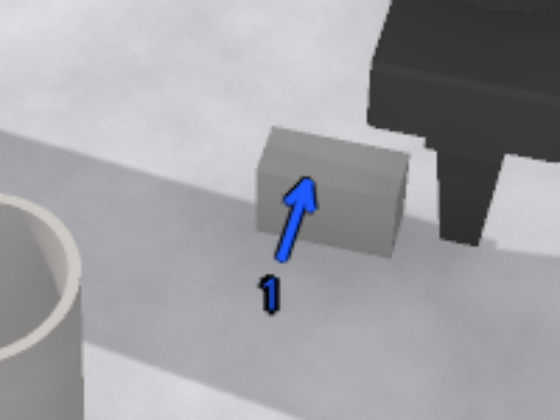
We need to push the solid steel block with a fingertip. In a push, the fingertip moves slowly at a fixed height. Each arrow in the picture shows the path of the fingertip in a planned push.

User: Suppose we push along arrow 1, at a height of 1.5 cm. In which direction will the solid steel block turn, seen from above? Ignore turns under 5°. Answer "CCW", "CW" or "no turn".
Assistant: CW
